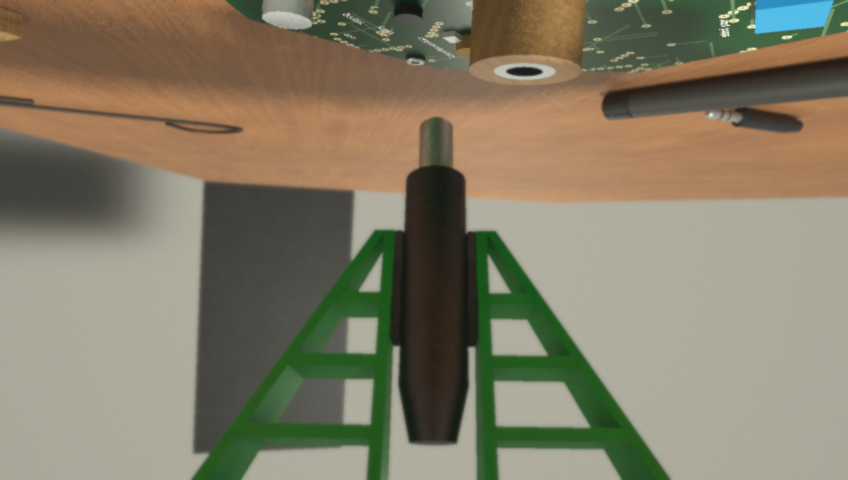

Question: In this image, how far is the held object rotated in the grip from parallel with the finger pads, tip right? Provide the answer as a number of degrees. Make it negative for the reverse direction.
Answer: 0
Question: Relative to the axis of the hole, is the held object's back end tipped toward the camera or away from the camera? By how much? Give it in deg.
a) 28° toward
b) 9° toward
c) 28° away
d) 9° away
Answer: a
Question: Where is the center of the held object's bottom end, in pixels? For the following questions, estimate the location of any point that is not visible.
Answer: (436, 124)
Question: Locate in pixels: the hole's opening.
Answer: (524, 71)
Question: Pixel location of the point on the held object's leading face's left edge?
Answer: (424, 124)
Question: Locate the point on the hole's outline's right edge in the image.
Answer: (542, 72)
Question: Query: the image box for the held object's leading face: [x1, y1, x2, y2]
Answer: [424, 116, 448, 131]
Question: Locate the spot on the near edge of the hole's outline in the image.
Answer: (526, 66)
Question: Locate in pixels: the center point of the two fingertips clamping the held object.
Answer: (435, 237)
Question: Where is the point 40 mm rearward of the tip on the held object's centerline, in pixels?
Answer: (433, 369)
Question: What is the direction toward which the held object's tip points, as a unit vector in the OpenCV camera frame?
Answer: [0.01, -0.90, 0.44]
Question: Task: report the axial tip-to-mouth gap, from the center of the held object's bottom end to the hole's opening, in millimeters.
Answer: 8.8 mm
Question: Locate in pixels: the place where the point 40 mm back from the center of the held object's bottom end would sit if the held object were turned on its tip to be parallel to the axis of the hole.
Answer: (423, 365)
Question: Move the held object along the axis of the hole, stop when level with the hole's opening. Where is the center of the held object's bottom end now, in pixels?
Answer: (439, 70)
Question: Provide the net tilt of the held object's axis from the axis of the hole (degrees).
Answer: 28°
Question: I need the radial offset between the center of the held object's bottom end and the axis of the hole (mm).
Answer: 13.8 mm
